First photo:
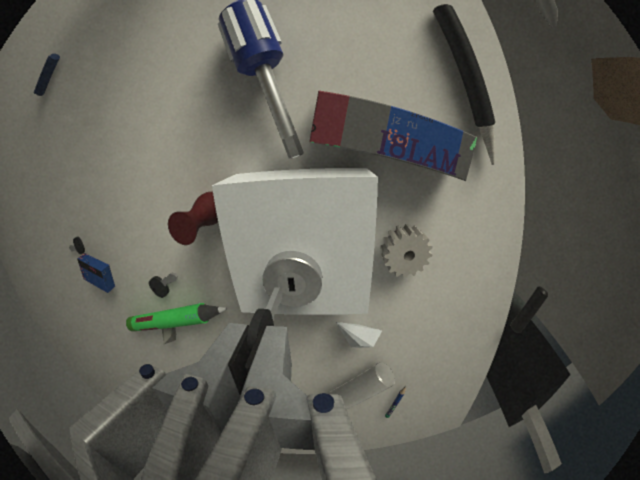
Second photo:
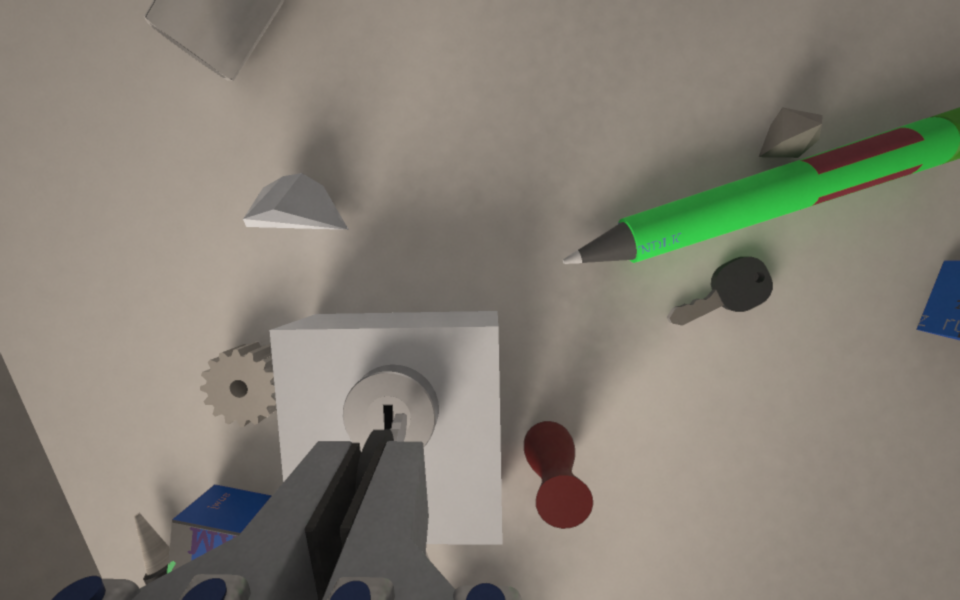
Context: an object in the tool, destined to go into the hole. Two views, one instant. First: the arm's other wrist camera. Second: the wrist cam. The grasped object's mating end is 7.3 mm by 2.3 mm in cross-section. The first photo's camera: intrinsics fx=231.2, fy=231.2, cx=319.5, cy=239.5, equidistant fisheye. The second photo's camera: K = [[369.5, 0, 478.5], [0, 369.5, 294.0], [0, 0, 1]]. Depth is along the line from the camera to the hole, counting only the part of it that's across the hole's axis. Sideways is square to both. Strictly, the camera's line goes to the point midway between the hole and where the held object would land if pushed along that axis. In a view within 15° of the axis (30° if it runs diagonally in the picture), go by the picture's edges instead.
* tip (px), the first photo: [279, 289]
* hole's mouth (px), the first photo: [291, 284]
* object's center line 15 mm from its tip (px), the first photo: [271, 311]
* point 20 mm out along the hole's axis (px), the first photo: [284, 314]
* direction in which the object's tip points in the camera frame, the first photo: [0.09, -0.42, 0.90]
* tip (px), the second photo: [402, 418]
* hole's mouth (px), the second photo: [388, 417]
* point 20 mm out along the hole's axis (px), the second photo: [365, 454]
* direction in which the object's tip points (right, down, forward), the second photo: [-0.02, -0.12, 0.99]
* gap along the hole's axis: 3.0 mm
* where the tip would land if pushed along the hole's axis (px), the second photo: [405, 414]
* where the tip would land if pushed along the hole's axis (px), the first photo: [281, 286]
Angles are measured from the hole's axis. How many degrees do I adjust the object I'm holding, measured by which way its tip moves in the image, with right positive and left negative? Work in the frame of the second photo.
3°
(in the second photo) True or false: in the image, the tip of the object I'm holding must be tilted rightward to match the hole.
True
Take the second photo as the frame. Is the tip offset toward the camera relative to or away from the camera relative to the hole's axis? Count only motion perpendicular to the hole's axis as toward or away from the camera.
toward
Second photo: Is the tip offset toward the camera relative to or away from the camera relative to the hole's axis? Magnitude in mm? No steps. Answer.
3.5 mm toward
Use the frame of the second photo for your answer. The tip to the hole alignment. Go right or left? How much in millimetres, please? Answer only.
3.8 mm left
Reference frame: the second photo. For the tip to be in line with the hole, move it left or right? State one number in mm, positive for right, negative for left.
-3.8
